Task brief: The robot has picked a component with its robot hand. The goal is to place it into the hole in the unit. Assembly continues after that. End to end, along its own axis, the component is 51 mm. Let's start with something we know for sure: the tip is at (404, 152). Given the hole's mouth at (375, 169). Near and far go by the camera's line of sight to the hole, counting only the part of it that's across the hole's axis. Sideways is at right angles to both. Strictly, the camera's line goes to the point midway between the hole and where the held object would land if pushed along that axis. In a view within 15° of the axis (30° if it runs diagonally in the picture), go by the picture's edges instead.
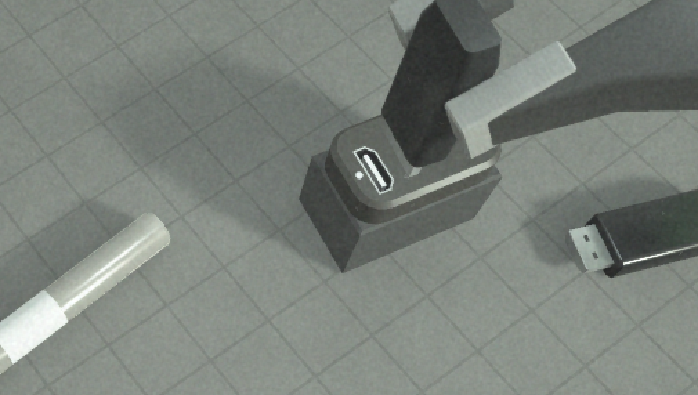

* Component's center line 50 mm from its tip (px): (467, 22)
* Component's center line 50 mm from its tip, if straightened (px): (467, 22)
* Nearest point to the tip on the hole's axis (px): (395, 122)
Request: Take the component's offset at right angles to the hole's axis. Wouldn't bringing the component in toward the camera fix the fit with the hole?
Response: No
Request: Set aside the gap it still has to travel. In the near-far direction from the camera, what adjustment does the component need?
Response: Move it farther from the camera.
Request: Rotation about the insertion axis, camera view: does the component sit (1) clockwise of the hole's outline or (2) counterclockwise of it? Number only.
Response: 1
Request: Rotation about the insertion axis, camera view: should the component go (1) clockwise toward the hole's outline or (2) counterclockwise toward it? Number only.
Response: 2
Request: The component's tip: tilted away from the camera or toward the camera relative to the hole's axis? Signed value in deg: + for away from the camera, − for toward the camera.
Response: 0.0
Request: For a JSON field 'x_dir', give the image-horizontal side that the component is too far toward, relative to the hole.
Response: right
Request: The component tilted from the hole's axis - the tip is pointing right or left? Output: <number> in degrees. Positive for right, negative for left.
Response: 0.0
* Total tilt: 0.0 degrees
